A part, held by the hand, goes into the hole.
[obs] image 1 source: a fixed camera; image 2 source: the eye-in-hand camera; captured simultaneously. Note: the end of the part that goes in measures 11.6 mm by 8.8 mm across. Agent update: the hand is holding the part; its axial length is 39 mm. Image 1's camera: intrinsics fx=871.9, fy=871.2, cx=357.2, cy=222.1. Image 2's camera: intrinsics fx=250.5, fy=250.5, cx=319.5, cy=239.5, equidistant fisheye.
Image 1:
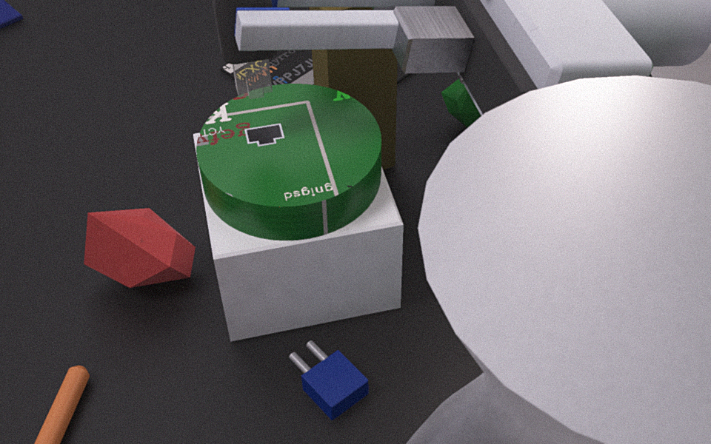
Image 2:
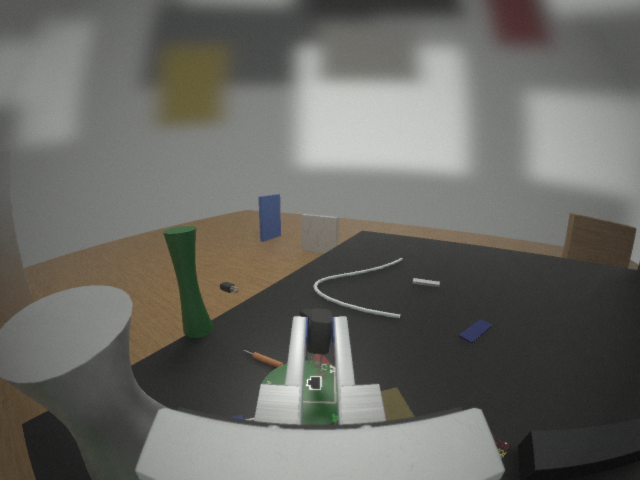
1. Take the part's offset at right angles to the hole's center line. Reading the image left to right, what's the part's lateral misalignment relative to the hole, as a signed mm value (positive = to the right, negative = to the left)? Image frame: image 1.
-2 mm
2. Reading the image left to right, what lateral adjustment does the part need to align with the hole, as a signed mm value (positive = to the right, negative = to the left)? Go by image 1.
+2 mm
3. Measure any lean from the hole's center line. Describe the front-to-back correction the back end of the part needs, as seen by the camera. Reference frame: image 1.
Leaning toward the camera
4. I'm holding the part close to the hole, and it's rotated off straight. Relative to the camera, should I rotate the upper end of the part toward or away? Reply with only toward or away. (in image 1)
toward
